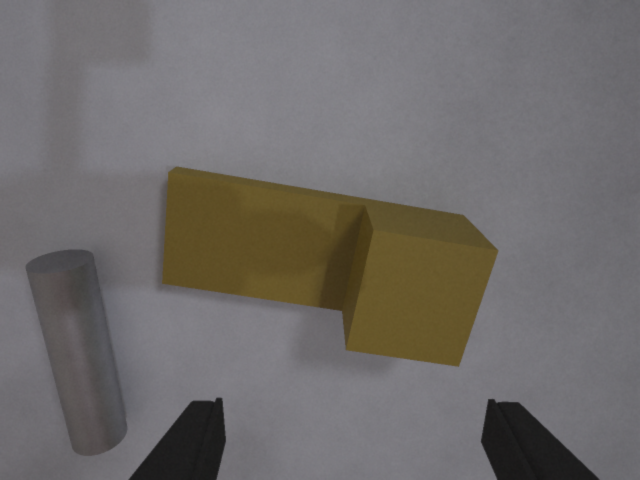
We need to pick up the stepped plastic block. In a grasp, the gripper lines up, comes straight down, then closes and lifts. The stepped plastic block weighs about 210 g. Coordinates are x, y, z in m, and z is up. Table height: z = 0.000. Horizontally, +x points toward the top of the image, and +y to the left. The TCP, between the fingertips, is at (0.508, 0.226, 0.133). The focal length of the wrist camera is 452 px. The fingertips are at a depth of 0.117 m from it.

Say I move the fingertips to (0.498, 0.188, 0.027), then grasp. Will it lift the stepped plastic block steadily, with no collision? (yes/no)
yes
